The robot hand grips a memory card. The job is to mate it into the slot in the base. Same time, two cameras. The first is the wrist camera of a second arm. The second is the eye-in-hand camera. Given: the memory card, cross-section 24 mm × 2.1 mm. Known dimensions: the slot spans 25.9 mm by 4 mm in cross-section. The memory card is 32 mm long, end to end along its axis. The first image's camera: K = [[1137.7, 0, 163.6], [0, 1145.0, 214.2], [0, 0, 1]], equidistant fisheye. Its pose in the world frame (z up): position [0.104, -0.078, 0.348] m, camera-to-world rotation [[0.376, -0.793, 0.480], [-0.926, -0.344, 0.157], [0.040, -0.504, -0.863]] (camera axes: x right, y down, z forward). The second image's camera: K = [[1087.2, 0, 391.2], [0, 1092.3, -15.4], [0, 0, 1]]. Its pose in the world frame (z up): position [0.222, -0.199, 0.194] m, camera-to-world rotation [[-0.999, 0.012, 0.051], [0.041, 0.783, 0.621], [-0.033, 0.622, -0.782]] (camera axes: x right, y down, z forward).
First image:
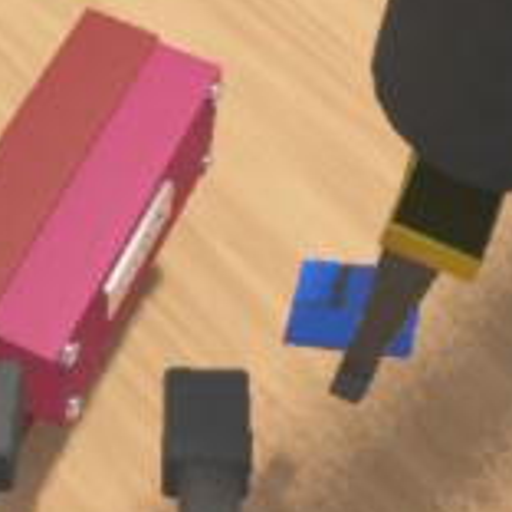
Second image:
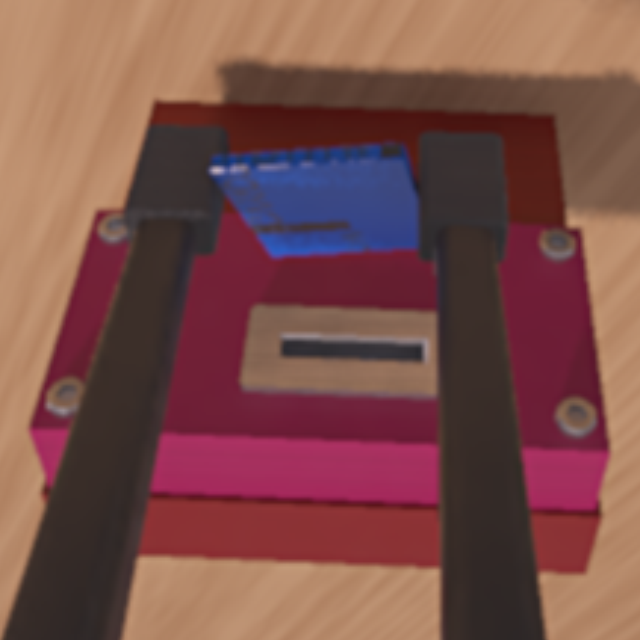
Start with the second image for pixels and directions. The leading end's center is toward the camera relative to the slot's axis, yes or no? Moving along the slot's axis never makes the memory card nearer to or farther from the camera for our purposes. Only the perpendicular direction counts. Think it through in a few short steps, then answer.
The second image: leading end at (353, 245), slot at (352, 348)
The first image: leading end at (293, 300), slot at (140, 251)
Let g be the gap along the axis, d the offset away from the second image's camera, and s the offset to the right in the second image
s ≈ 0.2 mm
In the second image it looks 14.3 mm out along the axis: 0.55 g + 0.84 d = 14.3
In the first image it looks 40.3 mm out along the axis: 0.98 g + 0.18 d - 0.07 s = 40.3
Solving: g = 43.2 mm, d = -11.3 mm
=> yes
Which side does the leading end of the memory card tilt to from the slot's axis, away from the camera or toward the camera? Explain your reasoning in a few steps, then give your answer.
Leading end at (353, 245)
30 mm back along its center line: (308, 163)
If it were straight, that would be at (352, 97)
The difference has a component of 54.3 px toward the camera
At about 5.78 px/mm, that's 54.3 / 5.78 = 9.4 mm
Its rear end leans asin(9.4 / 30) = 18° that way, so its leading end points away from the camera
=> away
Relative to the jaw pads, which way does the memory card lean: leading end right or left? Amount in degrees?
right, 9°
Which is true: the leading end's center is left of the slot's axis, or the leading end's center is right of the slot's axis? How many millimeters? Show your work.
Leading end at (353, 245), slot at (352, 348)
Gap along the axis ≈ 43.0 mm
Pushed straight in, it lands at (354, 405)
Its miss has a component of 0.9 px right
Scale that way ≈ 5.72 px/mm
Offset = 0.9 / 5.72 = 0.2 mm
=> right, 0.2 mm
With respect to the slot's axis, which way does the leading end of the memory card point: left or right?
right
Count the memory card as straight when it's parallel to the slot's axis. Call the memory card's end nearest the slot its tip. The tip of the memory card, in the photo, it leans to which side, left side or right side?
right
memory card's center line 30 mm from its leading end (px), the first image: (410, 312)
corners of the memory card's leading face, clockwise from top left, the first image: (303, 258), (304, 262), (283, 344), (282, 340)
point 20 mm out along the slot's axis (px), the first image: (209, 281)
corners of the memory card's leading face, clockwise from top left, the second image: (273, 242), (434, 233), (434, 247), (272, 256)
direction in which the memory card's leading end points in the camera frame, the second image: [0.15, 0.53, 0.83]
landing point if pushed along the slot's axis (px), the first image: (140, 233)
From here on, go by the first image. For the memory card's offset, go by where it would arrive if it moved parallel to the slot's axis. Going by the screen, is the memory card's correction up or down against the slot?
The correction is down on the screen.
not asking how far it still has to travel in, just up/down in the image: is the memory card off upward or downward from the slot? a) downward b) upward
b
